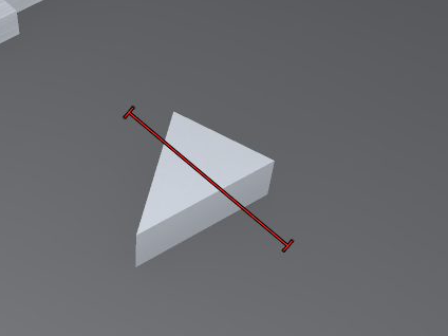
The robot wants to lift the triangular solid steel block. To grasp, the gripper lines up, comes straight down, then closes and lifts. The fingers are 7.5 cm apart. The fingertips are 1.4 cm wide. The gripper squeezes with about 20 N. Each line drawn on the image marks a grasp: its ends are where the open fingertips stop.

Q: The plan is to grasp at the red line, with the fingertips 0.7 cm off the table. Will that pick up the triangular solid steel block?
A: Yes
